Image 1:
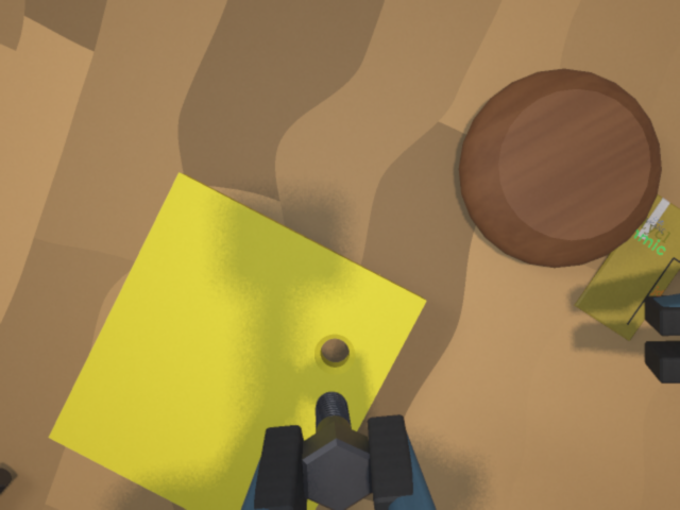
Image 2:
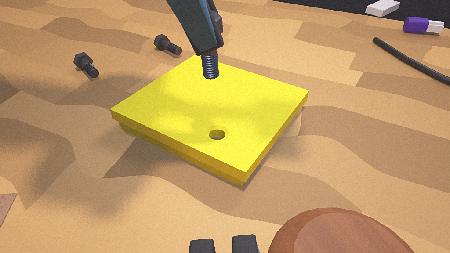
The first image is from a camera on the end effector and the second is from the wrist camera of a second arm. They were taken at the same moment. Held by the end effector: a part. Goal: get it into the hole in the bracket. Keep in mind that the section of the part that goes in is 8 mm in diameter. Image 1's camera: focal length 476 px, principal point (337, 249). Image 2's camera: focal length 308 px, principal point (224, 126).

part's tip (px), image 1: (331, 406)
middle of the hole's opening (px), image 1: (334, 354)
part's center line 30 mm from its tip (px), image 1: (338, 478)
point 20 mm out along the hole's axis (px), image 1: (332, 373)
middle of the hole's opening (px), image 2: (217, 132)
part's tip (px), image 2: (211, 75)
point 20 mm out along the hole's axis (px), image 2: (216, 103)
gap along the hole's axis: 37.3 mm
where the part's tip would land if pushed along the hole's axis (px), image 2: (212, 132)
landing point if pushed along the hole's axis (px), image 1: (336, 362)
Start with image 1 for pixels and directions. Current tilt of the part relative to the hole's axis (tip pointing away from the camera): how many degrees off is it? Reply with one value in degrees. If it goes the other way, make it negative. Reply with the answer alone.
-3
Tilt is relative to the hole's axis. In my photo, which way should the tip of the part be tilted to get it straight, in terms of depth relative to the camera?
Away from the camera
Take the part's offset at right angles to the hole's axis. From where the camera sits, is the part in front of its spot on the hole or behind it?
behind
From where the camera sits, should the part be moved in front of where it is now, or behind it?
in front
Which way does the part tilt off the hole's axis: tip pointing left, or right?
left
